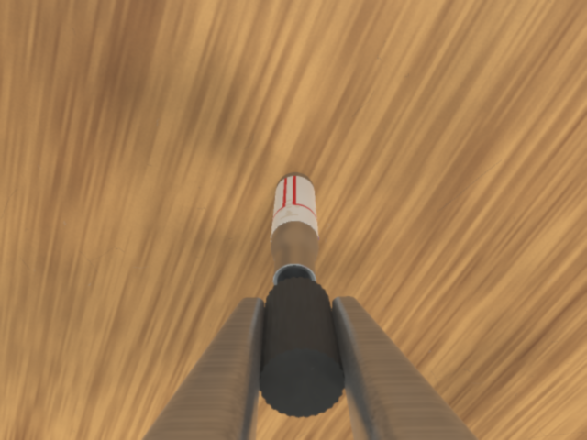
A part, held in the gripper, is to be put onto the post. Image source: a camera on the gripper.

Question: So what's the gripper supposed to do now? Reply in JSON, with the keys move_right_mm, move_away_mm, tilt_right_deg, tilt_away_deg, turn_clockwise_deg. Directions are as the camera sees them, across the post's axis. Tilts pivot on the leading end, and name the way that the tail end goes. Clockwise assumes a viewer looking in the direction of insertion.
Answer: {"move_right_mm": -0.8, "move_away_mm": 0.6, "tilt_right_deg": -2, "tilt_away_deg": 9, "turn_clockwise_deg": 0}

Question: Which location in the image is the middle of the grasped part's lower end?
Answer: (297, 305)

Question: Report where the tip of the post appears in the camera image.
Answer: (294, 282)

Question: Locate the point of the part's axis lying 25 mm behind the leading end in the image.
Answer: (301, 372)

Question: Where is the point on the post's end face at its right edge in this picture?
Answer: (316, 282)

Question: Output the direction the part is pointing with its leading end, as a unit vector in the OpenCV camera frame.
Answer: [0.00, -0.34, 0.94]

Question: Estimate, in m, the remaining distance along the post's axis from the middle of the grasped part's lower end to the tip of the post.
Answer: 0.0107 m

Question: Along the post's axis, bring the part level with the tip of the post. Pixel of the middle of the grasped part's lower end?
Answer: (297, 280)

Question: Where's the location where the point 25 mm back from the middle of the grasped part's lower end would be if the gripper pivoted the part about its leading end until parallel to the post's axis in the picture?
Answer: (297, 386)
